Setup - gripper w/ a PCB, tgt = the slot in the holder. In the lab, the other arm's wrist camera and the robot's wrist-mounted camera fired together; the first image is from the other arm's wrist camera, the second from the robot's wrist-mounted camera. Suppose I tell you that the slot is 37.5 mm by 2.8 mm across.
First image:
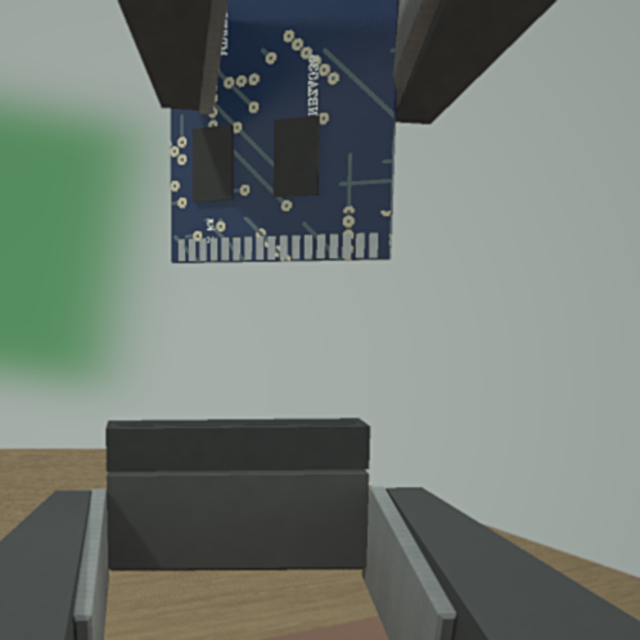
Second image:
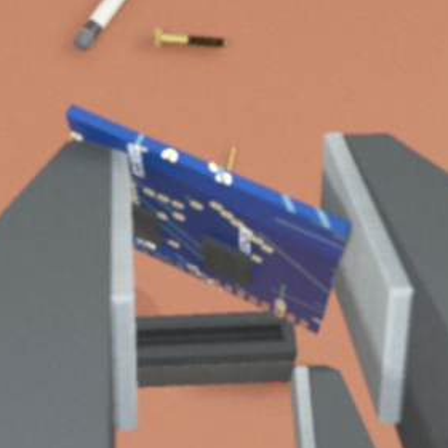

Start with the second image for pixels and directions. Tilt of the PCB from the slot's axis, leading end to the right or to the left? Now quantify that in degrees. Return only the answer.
0°
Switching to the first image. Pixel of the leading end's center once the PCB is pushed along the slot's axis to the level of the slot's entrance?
[272, 420]
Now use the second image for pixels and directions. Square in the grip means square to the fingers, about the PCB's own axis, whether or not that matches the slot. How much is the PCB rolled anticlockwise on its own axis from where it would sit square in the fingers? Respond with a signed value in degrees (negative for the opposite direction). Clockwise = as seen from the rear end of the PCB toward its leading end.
-28
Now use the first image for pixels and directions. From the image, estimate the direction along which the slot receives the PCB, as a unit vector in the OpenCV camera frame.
[0.01, 0.99, 0.14]
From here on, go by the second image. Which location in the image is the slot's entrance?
[174, 335]
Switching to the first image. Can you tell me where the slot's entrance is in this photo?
[235, 423]
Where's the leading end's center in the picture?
[274, 261]
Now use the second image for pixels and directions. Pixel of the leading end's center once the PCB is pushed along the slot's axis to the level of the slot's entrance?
[210, 323]
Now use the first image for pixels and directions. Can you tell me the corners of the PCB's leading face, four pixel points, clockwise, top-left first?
[171, 263], [389, 260], [391, 260], [175, 263]
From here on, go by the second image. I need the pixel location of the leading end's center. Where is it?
[207, 277]
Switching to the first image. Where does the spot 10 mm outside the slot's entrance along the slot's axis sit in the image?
[235, 362]
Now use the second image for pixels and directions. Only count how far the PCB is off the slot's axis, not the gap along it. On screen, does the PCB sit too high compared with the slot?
Yes
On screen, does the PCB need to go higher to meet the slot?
No
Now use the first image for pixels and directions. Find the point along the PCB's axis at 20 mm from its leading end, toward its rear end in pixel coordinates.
[275, 132]
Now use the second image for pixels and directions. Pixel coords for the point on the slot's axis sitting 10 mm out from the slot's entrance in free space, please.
[172, 319]
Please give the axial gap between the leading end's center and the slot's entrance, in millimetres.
26
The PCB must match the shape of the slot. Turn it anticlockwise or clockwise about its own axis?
Anticlockwise
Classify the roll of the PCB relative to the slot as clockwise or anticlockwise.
Clockwise
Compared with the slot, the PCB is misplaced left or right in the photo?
Right
